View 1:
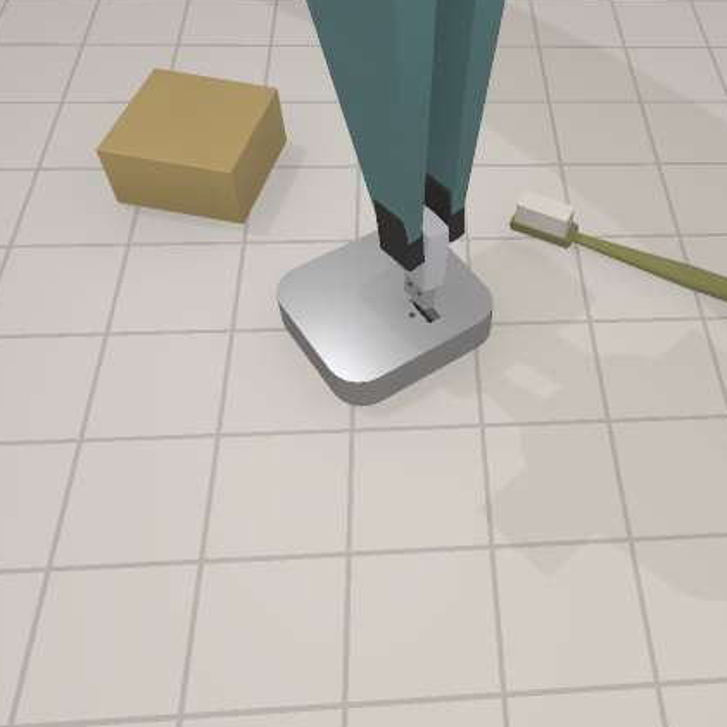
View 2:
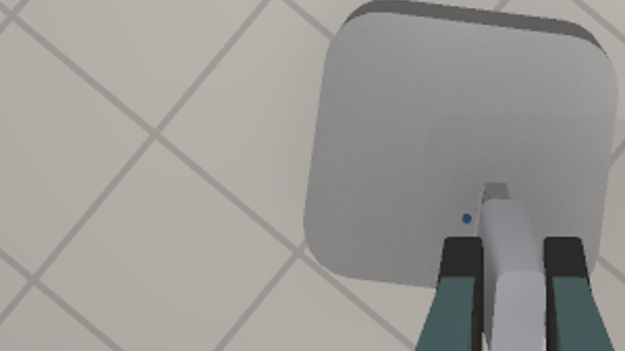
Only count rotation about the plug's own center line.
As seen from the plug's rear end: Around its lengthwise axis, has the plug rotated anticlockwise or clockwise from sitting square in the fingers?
clockwise

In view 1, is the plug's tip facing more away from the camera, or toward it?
away

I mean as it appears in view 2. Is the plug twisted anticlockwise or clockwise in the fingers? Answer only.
clockwise

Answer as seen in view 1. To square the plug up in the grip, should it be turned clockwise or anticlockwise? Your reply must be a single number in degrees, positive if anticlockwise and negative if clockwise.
5.8

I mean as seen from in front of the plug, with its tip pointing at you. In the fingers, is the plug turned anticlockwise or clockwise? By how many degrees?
anticlockwise, 5.8°
